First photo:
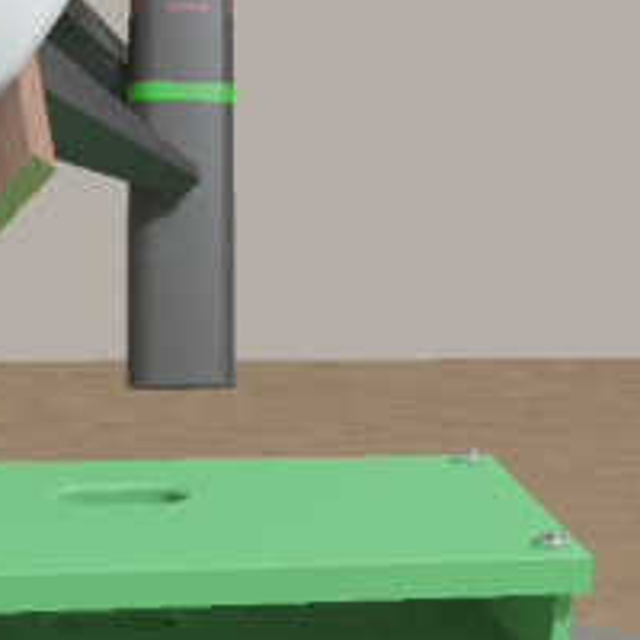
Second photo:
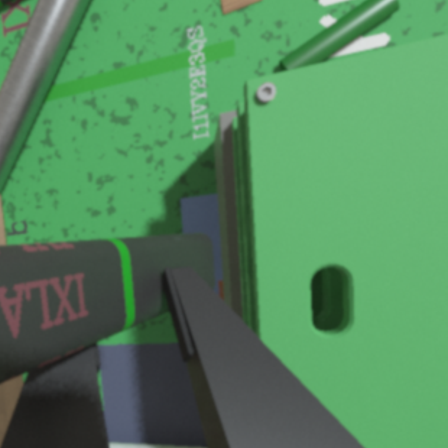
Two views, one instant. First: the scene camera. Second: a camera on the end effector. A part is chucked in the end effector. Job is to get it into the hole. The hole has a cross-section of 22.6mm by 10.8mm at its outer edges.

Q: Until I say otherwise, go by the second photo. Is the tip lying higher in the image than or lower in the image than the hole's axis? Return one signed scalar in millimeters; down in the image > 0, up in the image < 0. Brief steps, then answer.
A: Tip at (199, 264), hole at (330, 301)
Gap along the axis ≈ 9.0 mm
Pushed straight in, it lands at (199, 263)
Its miss has a component of 34.3 px up in the image
Scale that way ≈ 2.95 px/mm
Offset = 34.3 / 2.95 = 11.6 mm
=> -11.6
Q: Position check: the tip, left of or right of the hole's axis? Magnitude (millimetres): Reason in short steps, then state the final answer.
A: Tip at (199, 264), hole at (330, 301)
Gap along the axis ≈ 9.0 mm
Pushed straight in, it lands at (199, 263)
Its miss has a component of 133.9 px left
Scale that way ≈ 3.27 px/mm
Offset = 133.9 / 3.27 = 40.9 mm
=> Left, 40.9 mm
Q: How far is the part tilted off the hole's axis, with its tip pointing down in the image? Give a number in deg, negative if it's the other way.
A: -2
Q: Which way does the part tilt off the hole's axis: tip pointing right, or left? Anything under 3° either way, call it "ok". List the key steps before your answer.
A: Tip at (199, 264)
50 mm back along its center line: (124, 283)
If it were straight, that would be at (204, 277)
The difference has a component of 80.6 px left
At about 4.65 px/mm, that's 80.6 / 4.65 = 17.3 mm
Its tail end leans asin(17.3 / 50) = 20° that way, so its tip points right
=> Right
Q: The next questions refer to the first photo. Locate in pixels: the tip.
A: (180, 386)
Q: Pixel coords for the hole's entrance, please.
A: (121, 493)
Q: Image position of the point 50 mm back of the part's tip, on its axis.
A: (181, 128)
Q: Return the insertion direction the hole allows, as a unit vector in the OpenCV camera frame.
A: [-0.06, 1.00, 0.00]
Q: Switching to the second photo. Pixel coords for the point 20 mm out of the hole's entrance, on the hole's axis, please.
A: (354, 311)
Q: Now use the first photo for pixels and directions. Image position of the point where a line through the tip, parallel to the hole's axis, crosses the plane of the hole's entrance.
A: (177, 433)
